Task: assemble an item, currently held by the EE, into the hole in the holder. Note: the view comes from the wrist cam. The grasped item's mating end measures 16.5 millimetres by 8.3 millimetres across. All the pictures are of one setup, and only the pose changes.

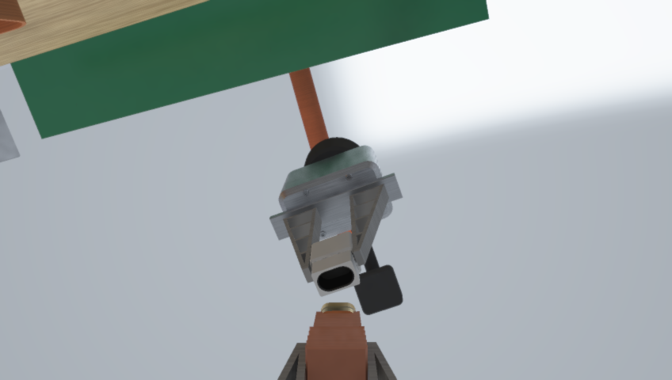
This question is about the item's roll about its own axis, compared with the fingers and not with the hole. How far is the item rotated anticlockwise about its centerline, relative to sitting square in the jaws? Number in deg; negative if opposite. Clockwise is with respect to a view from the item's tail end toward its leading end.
0
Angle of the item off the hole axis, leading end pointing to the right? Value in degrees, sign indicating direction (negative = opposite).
1
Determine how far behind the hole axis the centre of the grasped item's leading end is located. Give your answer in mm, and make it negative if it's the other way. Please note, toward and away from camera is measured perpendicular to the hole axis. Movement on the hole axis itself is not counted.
3
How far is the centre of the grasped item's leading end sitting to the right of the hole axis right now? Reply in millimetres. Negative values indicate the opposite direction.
1
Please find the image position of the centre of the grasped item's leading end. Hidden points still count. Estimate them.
(338, 310)
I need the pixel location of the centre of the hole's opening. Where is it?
(335, 278)

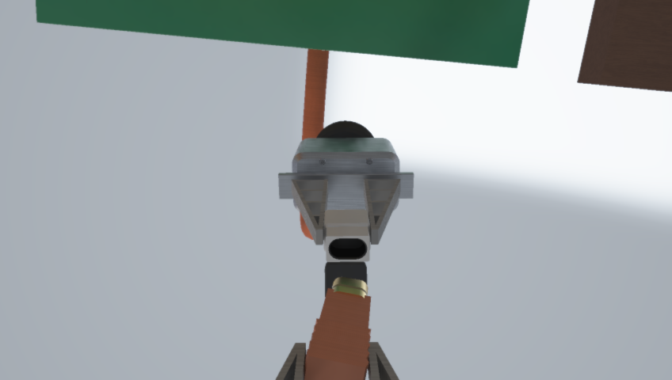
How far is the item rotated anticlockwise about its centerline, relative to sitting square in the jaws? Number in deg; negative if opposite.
-9
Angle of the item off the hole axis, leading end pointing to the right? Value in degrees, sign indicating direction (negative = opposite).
6
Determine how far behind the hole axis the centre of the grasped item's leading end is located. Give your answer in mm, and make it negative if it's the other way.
7
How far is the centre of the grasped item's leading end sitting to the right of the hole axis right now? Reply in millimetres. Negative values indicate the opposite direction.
0
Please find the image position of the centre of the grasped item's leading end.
(350, 286)
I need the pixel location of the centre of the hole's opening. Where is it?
(347, 249)

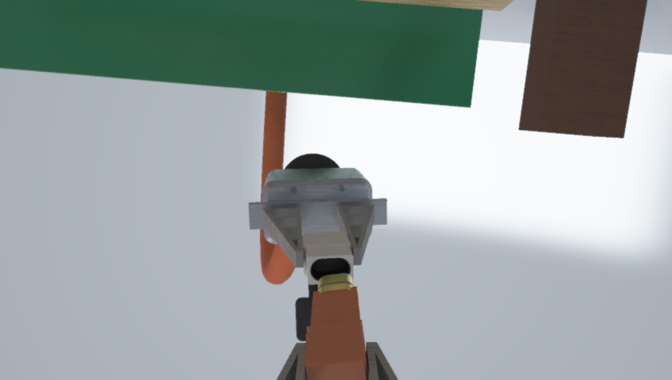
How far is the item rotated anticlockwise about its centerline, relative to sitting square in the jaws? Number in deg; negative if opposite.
7
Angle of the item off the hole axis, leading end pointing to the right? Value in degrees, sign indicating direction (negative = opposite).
7
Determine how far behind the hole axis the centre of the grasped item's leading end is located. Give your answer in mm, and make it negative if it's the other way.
2
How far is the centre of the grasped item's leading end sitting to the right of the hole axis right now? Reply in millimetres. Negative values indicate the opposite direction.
1
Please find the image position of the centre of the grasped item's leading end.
(335, 281)
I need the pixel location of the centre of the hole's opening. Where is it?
(330, 269)

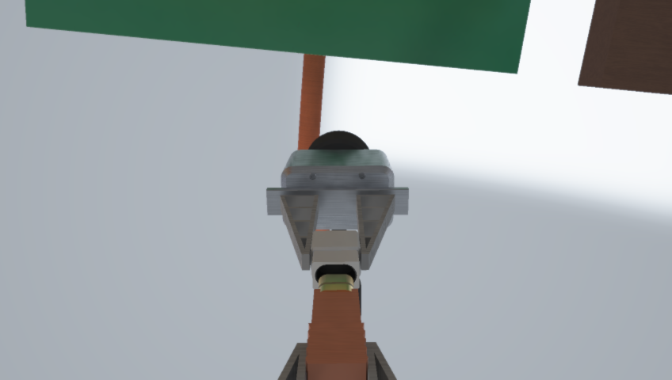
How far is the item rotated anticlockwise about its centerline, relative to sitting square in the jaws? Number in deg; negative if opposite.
0
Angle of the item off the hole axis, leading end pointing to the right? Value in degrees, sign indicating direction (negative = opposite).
0
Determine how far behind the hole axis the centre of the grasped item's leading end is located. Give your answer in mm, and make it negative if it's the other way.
0
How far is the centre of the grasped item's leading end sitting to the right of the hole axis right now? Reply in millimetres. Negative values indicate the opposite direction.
0
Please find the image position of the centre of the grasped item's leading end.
(335, 281)
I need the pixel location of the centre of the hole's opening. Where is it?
(335, 275)

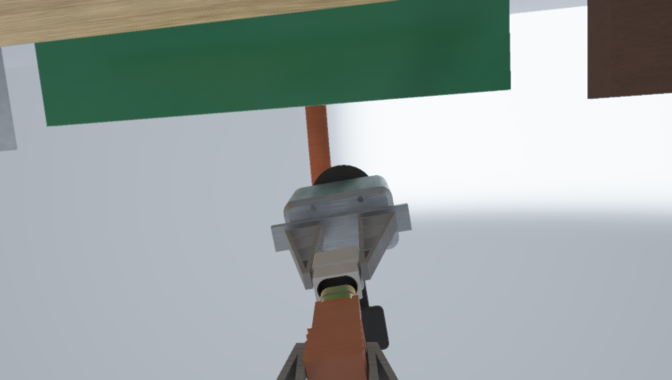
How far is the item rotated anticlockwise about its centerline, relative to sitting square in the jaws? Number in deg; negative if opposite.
10
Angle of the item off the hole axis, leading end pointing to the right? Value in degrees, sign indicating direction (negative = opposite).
0
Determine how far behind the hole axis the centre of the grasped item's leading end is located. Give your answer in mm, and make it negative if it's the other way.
-1
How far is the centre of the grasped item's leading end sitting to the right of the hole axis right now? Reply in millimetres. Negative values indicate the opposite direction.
0
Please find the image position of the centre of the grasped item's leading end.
(338, 293)
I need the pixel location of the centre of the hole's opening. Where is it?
(337, 288)

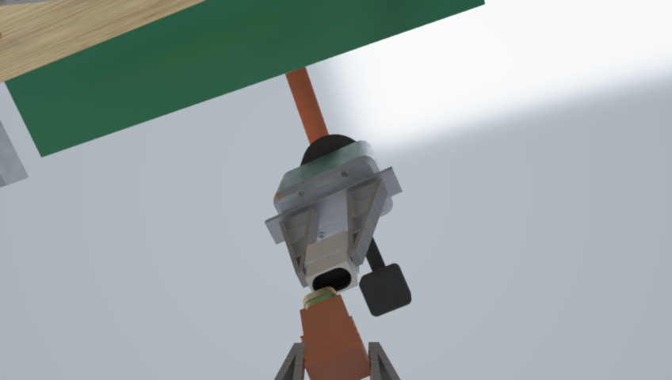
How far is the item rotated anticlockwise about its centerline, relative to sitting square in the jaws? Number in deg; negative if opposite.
19
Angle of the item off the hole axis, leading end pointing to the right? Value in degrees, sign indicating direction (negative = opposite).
-7
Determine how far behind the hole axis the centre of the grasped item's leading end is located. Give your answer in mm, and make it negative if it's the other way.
3
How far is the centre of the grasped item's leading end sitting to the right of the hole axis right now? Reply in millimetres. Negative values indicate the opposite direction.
-6
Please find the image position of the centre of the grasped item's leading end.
(319, 297)
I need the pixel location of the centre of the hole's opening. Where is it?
(331, 281)

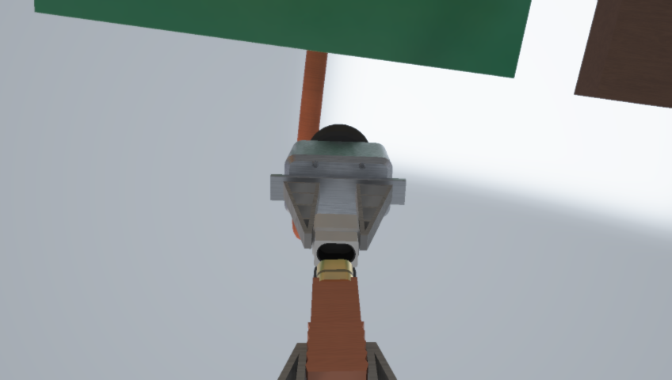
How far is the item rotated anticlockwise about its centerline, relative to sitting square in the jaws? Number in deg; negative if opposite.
0
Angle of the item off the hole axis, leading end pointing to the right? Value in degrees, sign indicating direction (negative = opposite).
0
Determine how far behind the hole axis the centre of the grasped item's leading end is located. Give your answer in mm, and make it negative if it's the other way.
-5
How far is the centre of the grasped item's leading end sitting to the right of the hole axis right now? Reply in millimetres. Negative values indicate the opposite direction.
-1
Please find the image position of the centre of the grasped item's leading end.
(334, 266)
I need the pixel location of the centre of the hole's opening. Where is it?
(336, 254)

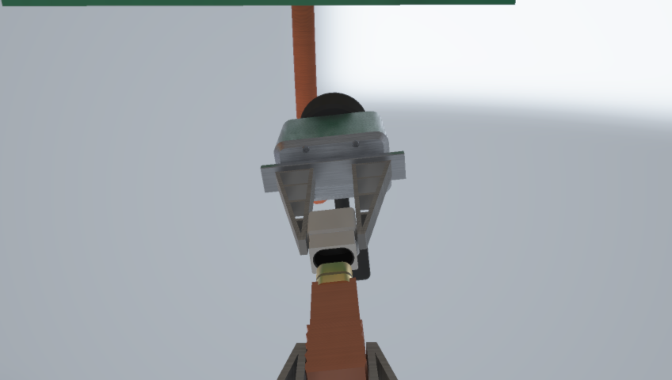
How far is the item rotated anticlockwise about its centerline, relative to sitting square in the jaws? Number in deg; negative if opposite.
6
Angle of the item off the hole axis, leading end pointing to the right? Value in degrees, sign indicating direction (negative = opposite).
0
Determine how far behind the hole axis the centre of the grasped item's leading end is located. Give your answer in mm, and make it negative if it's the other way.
0
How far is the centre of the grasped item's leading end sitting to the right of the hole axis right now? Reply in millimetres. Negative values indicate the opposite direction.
0
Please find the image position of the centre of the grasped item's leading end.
(334, 269)
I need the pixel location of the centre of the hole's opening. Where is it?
(333, 259)
